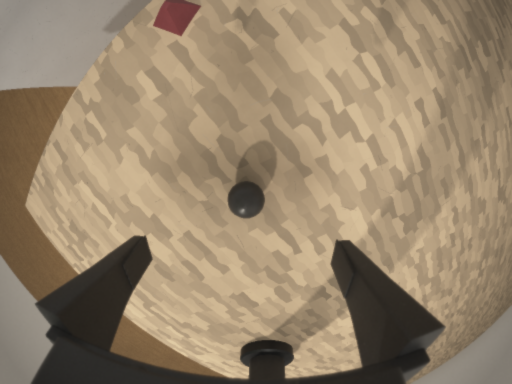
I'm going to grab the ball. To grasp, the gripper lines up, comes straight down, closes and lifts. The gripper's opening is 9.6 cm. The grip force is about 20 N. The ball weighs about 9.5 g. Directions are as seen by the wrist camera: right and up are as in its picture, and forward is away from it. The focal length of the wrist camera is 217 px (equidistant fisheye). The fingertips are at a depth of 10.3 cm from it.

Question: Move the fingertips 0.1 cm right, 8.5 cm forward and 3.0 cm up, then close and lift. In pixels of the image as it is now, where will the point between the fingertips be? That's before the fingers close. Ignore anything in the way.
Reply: (246, 192)

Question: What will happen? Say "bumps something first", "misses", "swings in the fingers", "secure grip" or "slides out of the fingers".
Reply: secure grip
